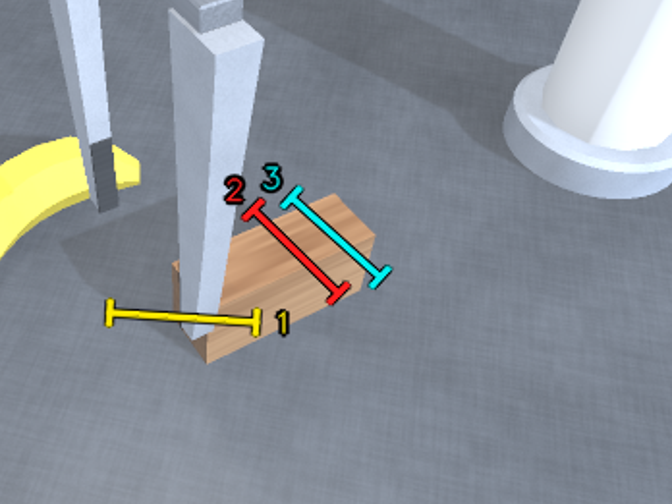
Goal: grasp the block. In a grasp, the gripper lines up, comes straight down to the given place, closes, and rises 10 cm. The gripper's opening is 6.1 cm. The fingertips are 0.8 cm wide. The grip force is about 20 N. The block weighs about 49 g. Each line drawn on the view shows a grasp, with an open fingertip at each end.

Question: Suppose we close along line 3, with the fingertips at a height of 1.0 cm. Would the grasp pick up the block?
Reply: No
